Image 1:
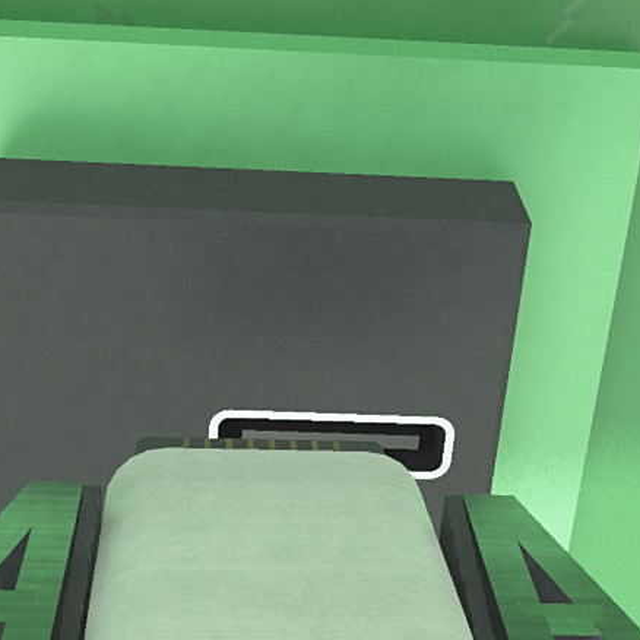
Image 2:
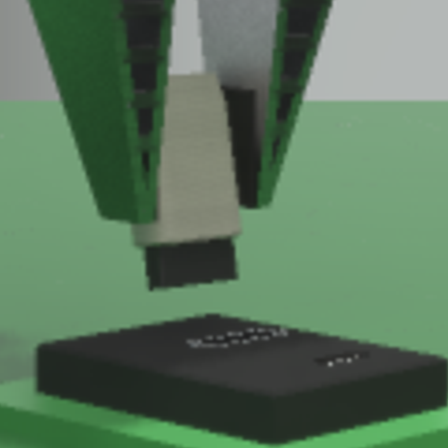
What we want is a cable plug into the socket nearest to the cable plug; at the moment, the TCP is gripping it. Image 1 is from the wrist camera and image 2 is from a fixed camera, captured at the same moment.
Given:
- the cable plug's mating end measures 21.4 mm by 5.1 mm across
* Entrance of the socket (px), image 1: (331, 444)
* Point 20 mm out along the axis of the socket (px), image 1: (345, 585)
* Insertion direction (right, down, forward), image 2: [-0.02, 0.97, 0.24]

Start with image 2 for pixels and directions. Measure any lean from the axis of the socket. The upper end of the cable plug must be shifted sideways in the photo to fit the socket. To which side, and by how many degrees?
Right, 7°

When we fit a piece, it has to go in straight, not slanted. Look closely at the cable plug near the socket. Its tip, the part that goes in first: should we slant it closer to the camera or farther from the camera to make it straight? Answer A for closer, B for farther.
B
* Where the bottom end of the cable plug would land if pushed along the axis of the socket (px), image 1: (258, 395)
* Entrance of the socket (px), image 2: (238, 337)
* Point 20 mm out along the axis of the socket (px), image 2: (238, 240)
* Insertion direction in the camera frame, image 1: [-0.04, -0.42, 0.91]
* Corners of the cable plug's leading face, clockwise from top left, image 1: (136, 435), (383, 440), (379, 494), (134, 489)

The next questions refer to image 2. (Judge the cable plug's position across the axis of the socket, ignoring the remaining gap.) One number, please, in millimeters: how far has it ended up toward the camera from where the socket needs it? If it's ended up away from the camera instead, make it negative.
+1 mm

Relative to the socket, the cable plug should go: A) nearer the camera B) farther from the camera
B

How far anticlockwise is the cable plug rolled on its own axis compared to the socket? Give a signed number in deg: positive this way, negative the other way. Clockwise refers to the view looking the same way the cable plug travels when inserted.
0
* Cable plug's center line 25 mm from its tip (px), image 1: (274, 616)
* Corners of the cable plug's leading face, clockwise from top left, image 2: (146, 291), (223, 281), (240, 279), (163, 289)
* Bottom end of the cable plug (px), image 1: (259, 465)
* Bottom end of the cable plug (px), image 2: (194, 285)
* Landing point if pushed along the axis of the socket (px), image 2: (194, 338)

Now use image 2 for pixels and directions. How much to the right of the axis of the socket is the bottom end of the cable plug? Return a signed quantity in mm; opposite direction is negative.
-9

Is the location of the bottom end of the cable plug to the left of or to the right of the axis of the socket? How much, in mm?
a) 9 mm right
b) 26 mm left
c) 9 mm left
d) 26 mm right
c

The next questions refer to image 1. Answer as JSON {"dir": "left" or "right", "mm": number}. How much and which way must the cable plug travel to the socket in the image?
{"dir": "right", "mm": 7}

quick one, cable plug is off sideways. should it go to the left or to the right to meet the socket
to the right
